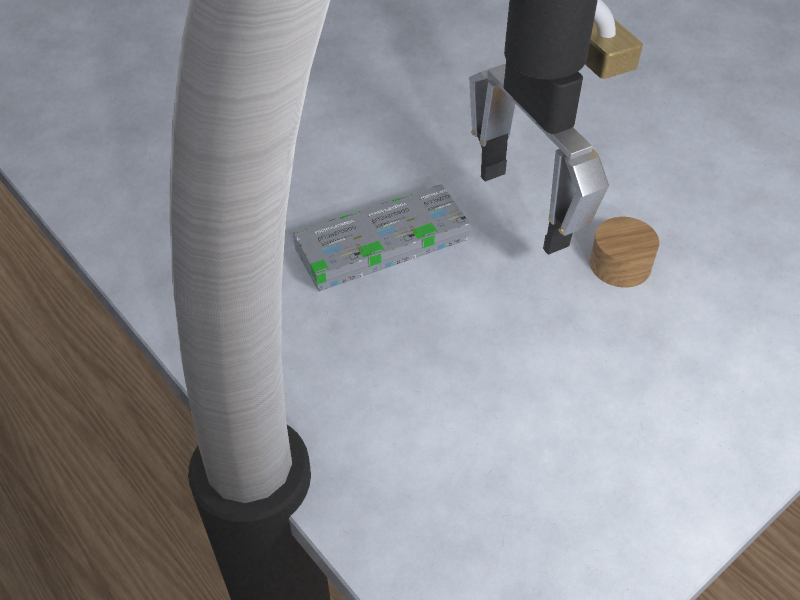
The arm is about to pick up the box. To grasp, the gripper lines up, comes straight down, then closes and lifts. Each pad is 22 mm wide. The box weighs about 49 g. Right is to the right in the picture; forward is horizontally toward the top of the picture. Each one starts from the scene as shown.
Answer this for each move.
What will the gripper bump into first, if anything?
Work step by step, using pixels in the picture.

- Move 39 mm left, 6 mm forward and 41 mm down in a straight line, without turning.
Path of the gripper's tip: (523, 210) to (477, 237)
Height above the table: 45 mm to 4 mm
After 45 mm, a finger hits the box at (446, 184).
Answer: The box

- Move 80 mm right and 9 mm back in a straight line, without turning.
Path of the gripper's tip: (523, 210) to (614, 217)
Height above the table: 45 mm to 45 mm
Nothing is in the way.
Answer: Nothing

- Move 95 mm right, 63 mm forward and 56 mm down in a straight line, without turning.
Path of the gripper's tip: (523, 210) to (608, 206)
Height above the table: 45 mm to -11 mm
After 37 mm, a finger hits the cylinder at (596, 239).
Answer: The cylinder
